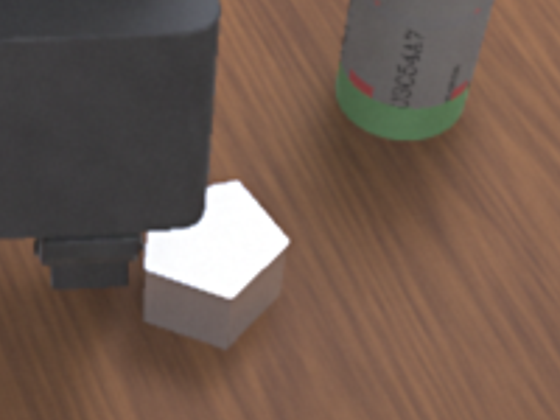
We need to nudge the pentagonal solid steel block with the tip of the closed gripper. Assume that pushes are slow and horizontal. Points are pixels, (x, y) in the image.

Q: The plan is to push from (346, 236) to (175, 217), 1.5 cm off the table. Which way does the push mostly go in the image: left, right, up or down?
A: left

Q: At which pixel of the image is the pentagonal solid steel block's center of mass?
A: (208, 264)

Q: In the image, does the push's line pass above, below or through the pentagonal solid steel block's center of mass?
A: Above it

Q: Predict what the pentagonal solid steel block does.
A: It slides, and turns counterclockwise by about 35° (seen from above).
